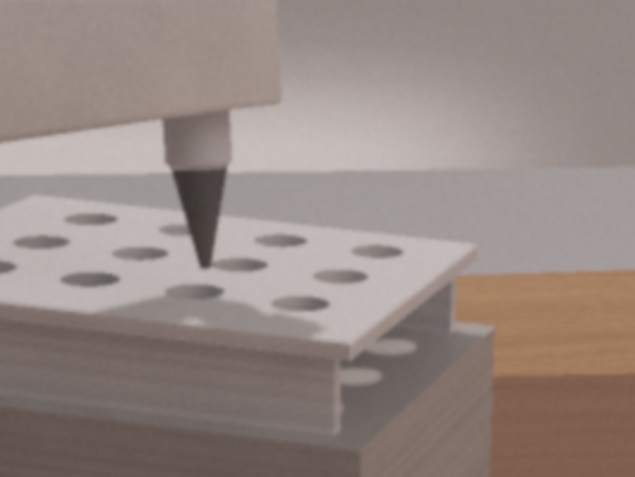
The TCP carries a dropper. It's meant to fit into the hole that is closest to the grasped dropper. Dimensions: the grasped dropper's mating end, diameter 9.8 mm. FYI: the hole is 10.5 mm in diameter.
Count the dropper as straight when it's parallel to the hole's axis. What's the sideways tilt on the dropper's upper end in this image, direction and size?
Left, 3°
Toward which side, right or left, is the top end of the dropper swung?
left
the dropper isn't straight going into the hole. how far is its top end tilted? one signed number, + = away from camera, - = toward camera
+8°
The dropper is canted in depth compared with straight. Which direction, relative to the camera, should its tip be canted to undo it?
Away from the camera
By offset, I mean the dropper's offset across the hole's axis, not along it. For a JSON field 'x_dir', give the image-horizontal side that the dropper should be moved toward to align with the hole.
left
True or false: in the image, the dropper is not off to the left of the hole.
True
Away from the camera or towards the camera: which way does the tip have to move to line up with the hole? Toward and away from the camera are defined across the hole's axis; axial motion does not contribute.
Away
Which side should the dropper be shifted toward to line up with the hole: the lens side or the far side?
the far side
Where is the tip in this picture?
(205, 268)
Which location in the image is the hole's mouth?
(194, 291)
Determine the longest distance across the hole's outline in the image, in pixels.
60
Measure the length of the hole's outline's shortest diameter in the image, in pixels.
16
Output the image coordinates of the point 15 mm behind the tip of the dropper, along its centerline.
(200, 185)
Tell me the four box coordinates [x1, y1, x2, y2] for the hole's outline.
[164, 283, 225, 299]
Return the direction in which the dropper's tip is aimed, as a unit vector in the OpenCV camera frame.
[0.01, 0.99, 0.16]
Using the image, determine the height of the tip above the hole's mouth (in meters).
0.006
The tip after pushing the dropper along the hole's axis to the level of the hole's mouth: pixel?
(205, 299)
